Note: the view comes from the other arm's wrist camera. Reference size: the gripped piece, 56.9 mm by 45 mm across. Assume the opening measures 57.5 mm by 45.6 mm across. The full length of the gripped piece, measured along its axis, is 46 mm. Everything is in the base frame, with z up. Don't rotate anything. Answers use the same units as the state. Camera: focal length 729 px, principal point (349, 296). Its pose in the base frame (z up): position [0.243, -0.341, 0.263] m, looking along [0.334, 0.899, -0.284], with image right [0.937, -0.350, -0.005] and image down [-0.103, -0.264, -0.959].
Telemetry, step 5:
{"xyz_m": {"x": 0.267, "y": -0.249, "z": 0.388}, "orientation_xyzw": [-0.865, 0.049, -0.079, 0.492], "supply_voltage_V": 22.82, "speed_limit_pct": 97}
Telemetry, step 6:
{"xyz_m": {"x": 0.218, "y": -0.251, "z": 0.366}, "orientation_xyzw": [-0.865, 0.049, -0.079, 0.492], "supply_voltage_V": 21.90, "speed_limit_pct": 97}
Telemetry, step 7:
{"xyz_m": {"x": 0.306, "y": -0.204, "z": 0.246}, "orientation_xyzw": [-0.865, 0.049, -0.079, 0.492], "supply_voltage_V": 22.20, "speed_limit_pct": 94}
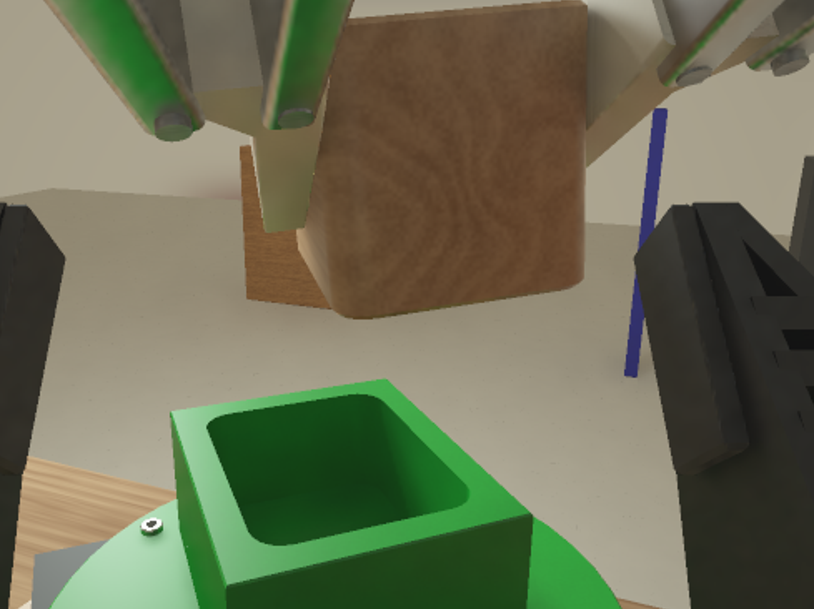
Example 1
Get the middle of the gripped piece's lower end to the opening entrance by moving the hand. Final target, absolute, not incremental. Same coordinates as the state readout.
{"x": 0.288, "y": -0.194, "z": 0.202}
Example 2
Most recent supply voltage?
22.20 V
